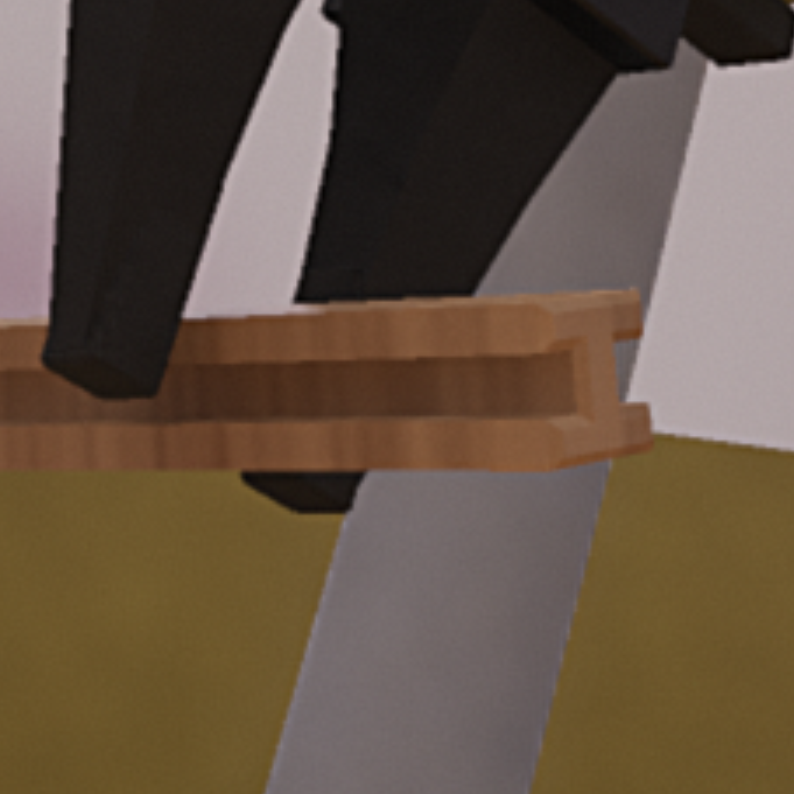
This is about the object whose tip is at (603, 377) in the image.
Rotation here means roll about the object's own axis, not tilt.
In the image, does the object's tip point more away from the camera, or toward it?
toward
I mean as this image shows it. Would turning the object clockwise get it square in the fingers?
yes
